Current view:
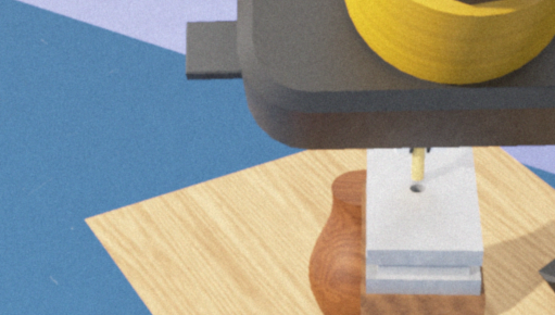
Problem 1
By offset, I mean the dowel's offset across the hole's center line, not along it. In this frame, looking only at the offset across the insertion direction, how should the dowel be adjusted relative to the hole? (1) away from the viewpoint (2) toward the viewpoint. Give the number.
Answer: 2
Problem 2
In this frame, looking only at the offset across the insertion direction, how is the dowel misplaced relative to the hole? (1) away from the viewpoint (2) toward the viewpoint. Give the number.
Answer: 1
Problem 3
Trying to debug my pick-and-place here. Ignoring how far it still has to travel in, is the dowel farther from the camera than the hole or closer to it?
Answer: Farther
